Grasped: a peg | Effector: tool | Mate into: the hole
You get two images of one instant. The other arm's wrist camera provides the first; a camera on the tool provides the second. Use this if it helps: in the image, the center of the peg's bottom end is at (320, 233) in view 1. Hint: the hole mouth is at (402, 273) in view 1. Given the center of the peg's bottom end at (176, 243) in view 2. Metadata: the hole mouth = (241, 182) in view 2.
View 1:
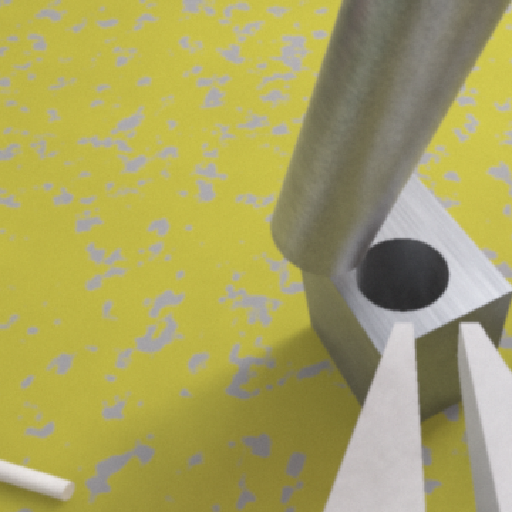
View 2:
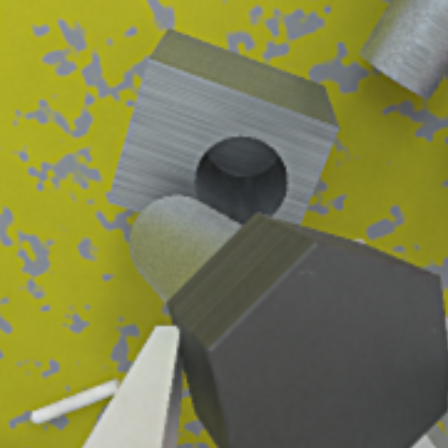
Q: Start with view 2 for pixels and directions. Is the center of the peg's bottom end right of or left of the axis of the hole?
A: left
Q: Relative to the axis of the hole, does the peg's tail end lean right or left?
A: right
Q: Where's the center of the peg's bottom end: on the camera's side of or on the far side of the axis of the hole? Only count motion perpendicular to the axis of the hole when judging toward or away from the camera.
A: far side
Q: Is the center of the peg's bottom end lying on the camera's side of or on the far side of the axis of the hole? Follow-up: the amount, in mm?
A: far side, 15.5 mm
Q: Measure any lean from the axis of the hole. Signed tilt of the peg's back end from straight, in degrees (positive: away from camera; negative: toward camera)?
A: -13.6°
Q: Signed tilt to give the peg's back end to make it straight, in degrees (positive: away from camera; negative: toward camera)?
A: +13.6°
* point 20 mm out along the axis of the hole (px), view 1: (403, 223)
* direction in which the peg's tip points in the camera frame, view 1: [-0.36, 0.46, 0.81]
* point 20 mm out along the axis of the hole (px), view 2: (240, 206)
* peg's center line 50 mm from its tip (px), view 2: (227, 285)
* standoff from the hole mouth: 14.0 mm
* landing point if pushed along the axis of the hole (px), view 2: (180, 224)
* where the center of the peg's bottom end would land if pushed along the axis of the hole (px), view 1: (324, 268)
